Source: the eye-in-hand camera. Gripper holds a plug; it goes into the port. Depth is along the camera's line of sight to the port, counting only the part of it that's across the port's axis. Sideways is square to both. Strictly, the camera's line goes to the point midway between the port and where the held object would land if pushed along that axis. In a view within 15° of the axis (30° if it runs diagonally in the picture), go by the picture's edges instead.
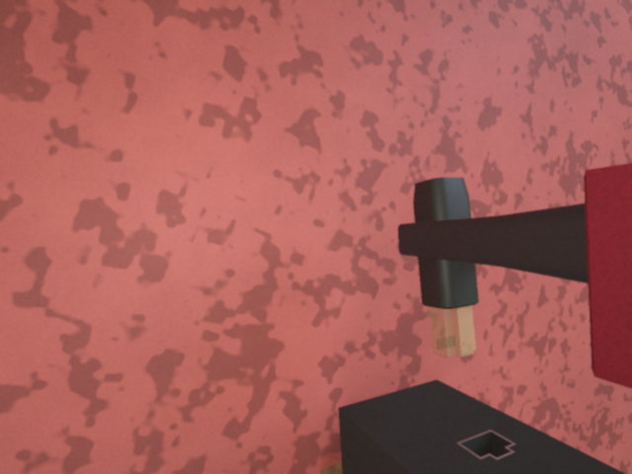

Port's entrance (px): [486, 443]
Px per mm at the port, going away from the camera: 2.1
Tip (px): [454, 352]
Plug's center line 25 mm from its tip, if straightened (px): [450, 273]
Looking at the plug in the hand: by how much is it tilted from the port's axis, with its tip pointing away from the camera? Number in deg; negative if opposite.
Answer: -2
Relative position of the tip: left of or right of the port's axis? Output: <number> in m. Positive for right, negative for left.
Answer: -0.0075
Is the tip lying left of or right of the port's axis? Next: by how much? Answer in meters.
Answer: Left, 0.0075 m
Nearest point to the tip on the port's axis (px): [482, 369]
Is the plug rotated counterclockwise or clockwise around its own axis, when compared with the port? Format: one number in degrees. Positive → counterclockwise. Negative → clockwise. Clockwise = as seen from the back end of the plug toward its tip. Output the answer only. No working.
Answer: 0
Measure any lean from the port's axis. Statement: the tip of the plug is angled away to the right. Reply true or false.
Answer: true
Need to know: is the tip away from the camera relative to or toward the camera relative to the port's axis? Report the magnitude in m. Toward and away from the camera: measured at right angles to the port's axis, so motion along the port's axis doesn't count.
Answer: Away, 0.0129 m
